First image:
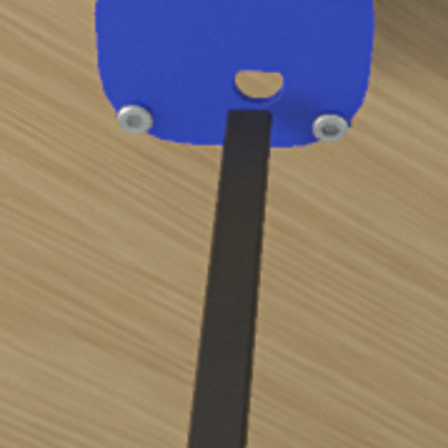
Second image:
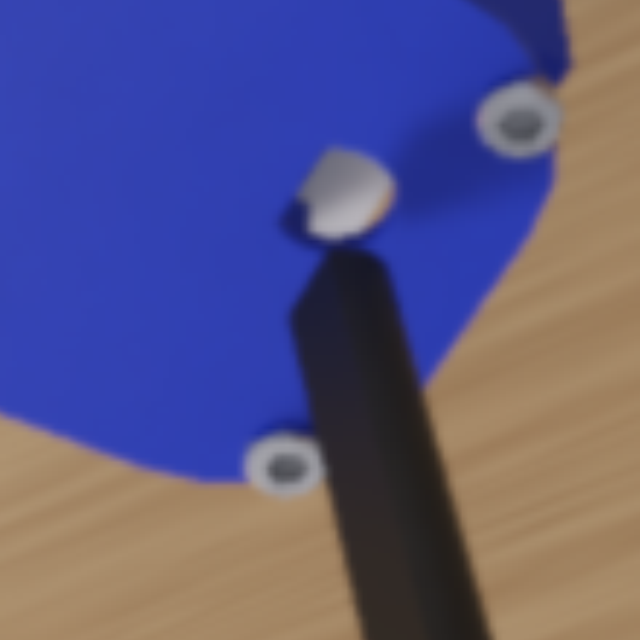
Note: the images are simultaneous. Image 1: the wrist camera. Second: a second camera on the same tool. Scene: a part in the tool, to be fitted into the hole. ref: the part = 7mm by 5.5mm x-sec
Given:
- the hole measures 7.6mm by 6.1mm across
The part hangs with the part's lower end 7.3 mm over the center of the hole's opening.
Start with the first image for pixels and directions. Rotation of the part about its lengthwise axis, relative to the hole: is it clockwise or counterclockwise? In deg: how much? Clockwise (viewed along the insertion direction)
counterclockwise, 3°
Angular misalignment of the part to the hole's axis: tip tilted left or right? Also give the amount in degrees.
right, 1°
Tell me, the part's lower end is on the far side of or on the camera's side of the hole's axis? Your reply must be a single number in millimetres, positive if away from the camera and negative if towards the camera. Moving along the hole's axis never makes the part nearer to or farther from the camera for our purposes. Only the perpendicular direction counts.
0.6
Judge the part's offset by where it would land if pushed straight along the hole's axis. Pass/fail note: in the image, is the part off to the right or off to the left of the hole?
Off to the left
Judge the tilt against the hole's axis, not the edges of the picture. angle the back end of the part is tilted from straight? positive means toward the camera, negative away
-12°
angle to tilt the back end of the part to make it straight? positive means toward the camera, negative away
+12°
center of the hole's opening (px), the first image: (258, 85)
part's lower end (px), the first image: (249, 116)
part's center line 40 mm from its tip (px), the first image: (225, 362)
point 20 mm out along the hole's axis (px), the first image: (253, 169)
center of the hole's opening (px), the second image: (335, 201)
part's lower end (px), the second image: (335, 285)
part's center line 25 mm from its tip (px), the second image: (414, 595)
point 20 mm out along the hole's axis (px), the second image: (336, 400)
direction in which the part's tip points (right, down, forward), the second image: [-0.28, -0.59, 0.76]
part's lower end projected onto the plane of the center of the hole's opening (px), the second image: (334, 217)
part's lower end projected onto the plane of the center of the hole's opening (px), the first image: (251, 87)
